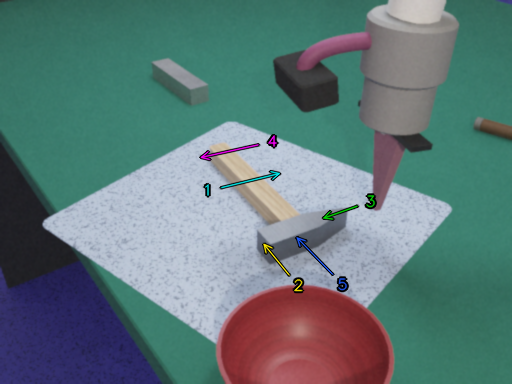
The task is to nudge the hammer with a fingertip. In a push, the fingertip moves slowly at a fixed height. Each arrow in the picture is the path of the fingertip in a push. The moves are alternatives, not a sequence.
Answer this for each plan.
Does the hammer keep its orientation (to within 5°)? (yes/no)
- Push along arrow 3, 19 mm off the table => no
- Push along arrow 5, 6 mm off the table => yes
